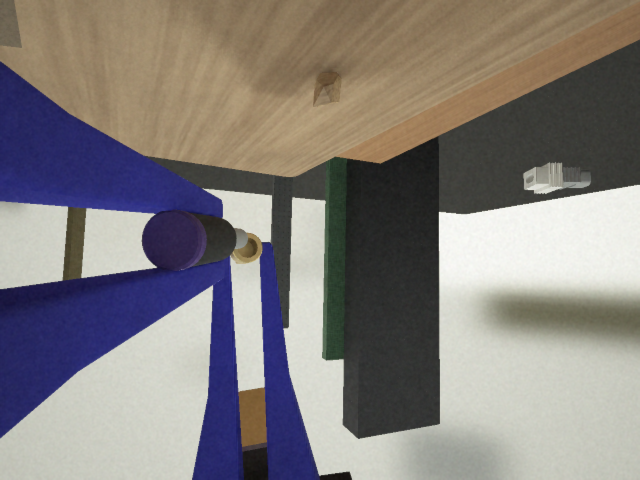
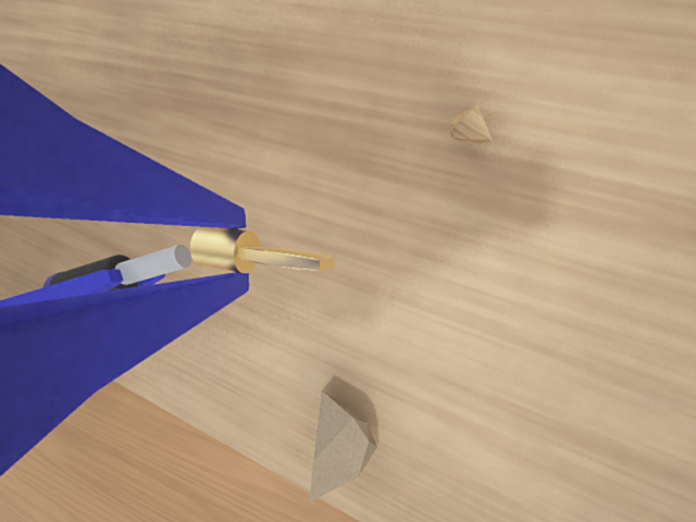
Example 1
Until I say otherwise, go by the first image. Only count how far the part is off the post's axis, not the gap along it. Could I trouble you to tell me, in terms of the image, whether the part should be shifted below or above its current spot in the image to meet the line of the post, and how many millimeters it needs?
Above, 3 mm
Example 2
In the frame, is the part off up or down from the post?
down
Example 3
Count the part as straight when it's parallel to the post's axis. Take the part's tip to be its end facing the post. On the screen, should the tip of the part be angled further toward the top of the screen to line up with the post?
No
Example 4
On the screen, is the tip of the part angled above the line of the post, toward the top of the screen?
Yes
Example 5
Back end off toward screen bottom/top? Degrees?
Toward screen bottom, 4°
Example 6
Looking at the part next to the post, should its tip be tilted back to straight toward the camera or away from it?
Its tip should be tilted back away from the camera.
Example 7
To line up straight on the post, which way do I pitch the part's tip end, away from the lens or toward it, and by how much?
Away from the lens, 21°
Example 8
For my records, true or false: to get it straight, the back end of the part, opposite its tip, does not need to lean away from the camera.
True
